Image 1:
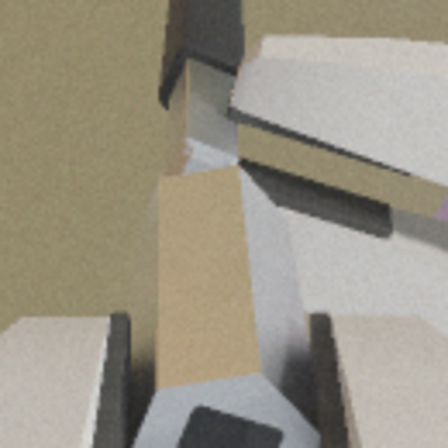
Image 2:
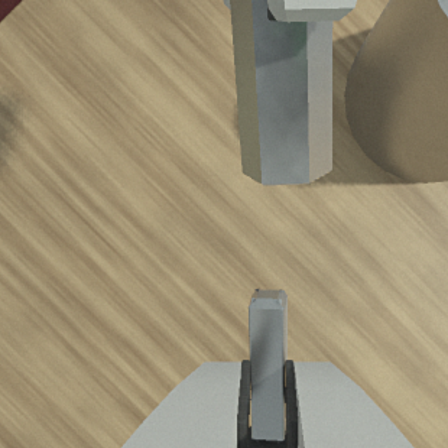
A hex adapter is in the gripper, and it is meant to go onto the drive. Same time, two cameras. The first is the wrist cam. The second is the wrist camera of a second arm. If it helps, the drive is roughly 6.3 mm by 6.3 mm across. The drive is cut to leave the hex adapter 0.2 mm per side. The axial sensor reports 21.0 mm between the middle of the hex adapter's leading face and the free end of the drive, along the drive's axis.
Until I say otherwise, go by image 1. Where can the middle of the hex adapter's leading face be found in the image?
[210, 232]

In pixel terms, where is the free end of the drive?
[199, 178]

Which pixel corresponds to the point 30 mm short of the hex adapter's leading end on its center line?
[221, 414]

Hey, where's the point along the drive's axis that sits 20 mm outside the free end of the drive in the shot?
[197, 257]

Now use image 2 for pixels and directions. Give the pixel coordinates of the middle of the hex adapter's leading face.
[287, 173]

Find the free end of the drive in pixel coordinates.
[268, 294]

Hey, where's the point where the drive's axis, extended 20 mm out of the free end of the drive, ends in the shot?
[267, 179]

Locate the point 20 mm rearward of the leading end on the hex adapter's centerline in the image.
[282, 33]

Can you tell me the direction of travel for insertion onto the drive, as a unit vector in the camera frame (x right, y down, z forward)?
[0.01, 0.87, 0.49]

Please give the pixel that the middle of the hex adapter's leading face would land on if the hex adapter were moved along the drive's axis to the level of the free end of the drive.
[286, 294]

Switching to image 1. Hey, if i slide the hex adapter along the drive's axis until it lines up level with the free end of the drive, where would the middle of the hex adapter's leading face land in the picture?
[211, 151]

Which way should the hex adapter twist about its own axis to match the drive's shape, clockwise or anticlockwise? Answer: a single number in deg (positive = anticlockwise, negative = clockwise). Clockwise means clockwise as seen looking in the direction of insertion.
-3

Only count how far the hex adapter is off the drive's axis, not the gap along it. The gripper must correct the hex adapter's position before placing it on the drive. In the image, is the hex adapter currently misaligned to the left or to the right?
To the right

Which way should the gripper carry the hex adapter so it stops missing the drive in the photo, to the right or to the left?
It should carry it to the left.

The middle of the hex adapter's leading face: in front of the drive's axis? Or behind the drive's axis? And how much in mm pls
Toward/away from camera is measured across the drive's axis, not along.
In front, 3 mm

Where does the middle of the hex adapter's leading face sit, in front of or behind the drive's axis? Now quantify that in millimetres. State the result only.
In front, 3 mm

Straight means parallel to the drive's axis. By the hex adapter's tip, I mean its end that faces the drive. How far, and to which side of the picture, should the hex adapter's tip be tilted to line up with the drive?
2° to the right

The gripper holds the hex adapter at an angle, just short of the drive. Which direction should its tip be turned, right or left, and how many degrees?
Right, 2 degrees

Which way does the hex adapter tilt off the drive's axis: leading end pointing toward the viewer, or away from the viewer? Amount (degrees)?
Toward, 3 degrees

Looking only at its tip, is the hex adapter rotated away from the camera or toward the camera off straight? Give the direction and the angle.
Toward the camera, 3°
